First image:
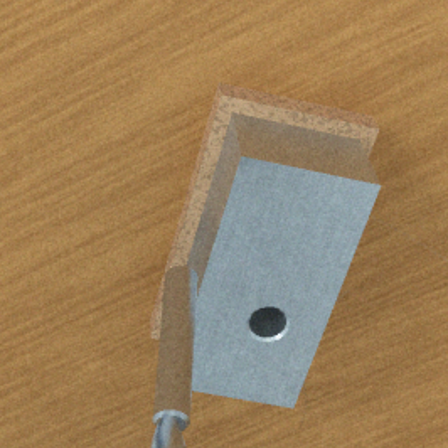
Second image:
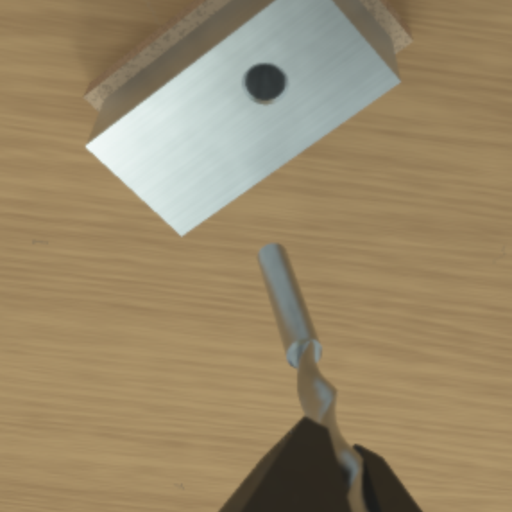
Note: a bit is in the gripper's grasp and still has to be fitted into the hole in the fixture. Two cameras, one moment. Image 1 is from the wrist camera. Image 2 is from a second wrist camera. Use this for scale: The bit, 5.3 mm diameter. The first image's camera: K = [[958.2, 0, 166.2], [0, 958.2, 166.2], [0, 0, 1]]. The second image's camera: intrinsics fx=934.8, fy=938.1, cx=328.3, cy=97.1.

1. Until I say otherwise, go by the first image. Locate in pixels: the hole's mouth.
(268, 324)
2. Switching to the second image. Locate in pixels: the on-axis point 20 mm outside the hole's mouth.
(260, 143)
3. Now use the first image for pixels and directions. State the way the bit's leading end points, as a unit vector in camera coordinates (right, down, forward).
[0.06, -0.64, 0.77]
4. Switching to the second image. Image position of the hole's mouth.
(265, 83)
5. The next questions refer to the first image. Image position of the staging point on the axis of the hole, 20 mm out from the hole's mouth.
(282, 397)
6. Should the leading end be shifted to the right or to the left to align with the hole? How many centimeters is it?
right, 1.4 cm
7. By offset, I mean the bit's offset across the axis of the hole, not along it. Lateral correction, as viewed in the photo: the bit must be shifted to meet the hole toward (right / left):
Right
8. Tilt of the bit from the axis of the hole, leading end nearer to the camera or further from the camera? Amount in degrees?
nearer, 11 degrees
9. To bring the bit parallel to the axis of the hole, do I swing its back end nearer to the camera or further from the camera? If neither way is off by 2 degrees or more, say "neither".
nearer
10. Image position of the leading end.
(181, 274)
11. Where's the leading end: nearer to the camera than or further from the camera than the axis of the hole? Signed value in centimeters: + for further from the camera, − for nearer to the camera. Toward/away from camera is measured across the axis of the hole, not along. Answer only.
-2.2
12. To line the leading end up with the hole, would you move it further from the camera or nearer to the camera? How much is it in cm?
further, 2.2 cm
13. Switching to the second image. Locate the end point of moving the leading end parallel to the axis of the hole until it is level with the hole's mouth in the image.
(274, 211)
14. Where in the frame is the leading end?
(271, 255)
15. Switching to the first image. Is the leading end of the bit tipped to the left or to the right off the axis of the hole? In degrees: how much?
right, 7 degrees
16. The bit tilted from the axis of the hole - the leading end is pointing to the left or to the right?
right
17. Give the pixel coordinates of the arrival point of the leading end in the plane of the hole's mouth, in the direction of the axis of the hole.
(178, 232)
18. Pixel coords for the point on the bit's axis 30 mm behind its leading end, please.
(170, 432)
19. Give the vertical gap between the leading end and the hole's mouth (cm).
1.3 cm
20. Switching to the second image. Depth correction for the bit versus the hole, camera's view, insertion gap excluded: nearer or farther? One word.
nearer
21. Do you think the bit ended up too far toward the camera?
No
